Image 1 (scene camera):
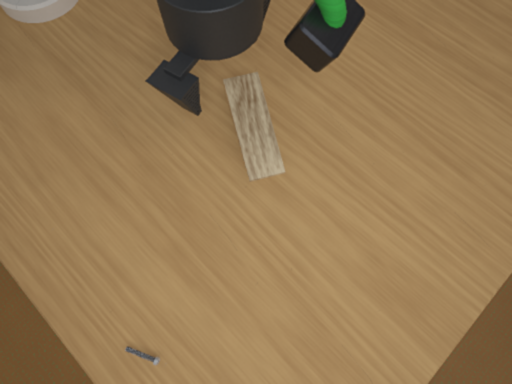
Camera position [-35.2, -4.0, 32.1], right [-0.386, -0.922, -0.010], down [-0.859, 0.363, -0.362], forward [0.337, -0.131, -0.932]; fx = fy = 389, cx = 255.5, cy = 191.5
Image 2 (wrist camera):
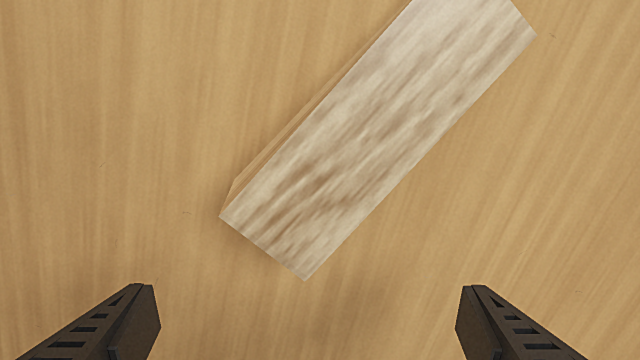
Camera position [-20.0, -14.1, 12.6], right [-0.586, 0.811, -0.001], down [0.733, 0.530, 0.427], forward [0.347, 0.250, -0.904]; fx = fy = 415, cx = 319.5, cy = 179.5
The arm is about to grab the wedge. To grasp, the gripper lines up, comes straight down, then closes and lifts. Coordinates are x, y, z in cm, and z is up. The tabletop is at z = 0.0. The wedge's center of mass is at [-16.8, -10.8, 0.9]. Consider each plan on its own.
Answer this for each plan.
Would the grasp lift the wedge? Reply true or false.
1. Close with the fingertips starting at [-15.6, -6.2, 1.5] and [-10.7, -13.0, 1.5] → false
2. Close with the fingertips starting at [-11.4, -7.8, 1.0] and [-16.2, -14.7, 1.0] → true
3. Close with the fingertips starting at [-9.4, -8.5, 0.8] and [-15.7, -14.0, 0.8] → false
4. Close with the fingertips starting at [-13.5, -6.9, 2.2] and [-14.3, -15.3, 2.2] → true
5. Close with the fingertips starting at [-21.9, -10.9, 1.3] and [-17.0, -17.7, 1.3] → false
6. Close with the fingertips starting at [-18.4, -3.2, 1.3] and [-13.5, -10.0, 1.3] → false
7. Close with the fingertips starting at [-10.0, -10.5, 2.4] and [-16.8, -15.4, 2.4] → false
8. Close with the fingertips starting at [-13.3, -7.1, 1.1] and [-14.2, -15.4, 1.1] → true
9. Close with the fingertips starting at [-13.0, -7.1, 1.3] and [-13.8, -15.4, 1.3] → true
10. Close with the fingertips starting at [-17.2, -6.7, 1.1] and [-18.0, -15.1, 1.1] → true
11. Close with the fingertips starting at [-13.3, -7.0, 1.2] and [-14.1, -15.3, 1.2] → true
